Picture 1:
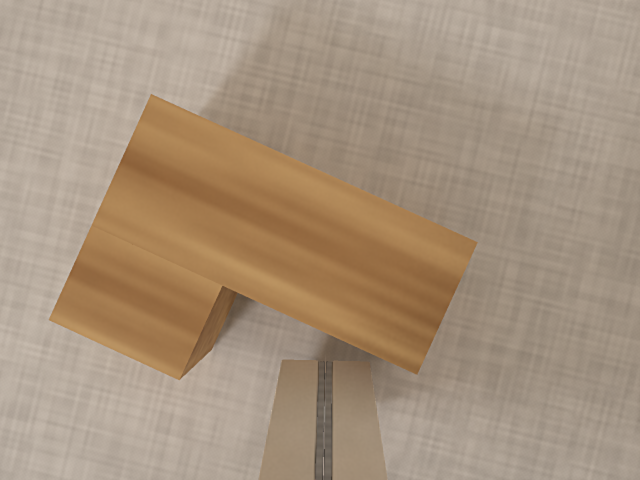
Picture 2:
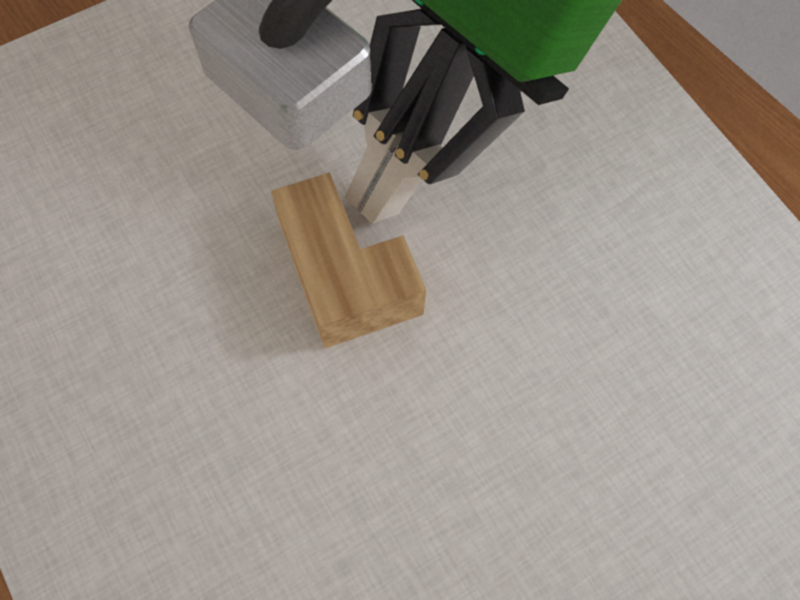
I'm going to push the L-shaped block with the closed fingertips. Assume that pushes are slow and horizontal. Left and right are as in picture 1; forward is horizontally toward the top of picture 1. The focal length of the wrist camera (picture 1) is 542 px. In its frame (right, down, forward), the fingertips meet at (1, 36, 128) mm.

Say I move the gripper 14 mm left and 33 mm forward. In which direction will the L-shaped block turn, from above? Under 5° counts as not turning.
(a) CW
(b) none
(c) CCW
c

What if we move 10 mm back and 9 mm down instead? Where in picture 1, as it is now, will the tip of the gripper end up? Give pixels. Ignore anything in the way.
(325, 421)

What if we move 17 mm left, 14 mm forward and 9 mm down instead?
(258, 328)

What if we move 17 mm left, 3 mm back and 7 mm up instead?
(247, 413)
